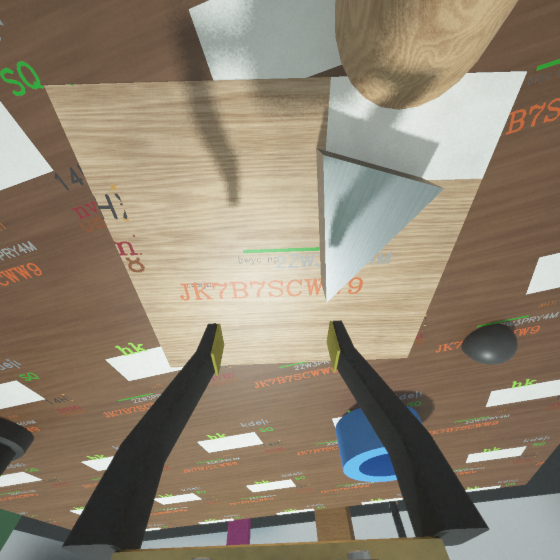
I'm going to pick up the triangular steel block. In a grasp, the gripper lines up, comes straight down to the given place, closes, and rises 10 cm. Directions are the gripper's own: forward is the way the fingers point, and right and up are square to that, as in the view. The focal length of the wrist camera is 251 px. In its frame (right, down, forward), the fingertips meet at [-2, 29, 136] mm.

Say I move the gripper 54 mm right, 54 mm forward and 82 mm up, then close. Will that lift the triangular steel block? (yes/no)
no

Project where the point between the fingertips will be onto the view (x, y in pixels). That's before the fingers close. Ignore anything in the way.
[373, 147]

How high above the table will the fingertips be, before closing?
18 mm

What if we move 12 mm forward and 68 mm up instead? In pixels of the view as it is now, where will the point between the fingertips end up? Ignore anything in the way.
[272, 199]

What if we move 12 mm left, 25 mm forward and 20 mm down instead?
[256, 326]

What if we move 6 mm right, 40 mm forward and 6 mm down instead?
[283, 294]

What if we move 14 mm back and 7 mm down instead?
[276, 362]
